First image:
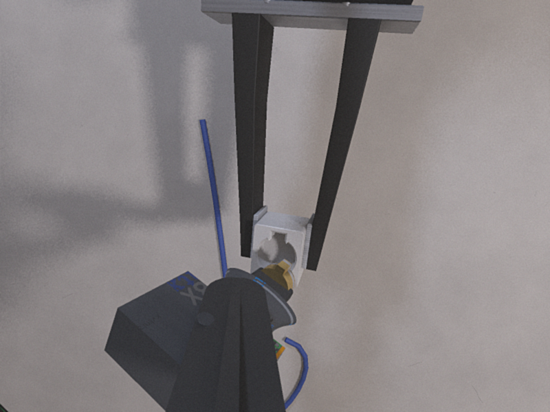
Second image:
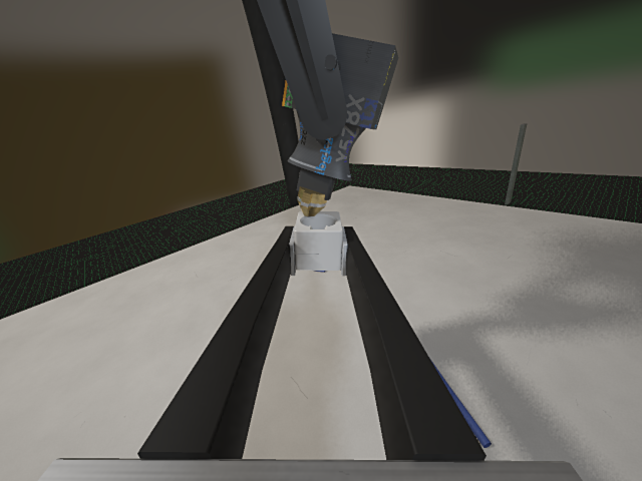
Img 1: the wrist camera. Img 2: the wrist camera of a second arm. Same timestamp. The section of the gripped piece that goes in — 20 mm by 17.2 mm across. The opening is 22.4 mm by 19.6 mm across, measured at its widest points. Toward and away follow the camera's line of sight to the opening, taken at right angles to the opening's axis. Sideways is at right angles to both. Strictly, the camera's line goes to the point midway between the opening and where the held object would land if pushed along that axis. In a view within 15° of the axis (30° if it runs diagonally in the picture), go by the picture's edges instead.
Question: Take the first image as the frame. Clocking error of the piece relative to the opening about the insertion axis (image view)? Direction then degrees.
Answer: CW 20 deg

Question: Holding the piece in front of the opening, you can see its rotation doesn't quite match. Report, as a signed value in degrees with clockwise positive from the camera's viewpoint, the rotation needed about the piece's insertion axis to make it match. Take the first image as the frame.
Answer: -20 degrees

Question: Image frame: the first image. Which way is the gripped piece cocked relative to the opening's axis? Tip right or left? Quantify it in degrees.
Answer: 13 deg right

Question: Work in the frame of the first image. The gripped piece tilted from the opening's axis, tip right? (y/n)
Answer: yes

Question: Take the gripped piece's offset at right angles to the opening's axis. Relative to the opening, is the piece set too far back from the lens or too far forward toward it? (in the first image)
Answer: Too far back from the lens, 5.5 mm.

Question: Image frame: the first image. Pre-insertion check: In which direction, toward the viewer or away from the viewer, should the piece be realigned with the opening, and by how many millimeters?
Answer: Toward the viewer, 5.5 mm
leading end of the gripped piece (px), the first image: (285, 274)
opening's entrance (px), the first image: (275, 256)
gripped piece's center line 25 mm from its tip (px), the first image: (261, 294)
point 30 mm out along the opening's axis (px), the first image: (259, 284)
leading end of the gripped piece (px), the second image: (309, 213)
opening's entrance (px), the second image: (318, 220)
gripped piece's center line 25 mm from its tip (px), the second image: (318, 172)
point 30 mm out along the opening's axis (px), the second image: (318, 166)
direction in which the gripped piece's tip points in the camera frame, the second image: [-0.23, 0.86, 0.45]
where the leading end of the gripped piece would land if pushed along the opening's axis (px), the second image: (309, 215)
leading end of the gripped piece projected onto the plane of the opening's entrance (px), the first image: (285, 273)

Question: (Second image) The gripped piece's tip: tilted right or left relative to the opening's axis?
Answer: left

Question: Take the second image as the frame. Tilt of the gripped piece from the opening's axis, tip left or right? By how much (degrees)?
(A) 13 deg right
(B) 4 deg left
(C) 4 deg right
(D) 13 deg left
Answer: D

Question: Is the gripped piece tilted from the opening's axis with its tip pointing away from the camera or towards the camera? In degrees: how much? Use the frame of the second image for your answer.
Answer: 2 deg away

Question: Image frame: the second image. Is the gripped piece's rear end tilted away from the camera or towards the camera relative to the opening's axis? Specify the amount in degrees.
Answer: 2 deg towards

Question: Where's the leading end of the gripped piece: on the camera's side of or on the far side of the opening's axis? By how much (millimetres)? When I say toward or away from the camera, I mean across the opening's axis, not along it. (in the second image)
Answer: 8.1 mm to the far side

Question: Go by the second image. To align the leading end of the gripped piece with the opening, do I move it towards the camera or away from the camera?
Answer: towards
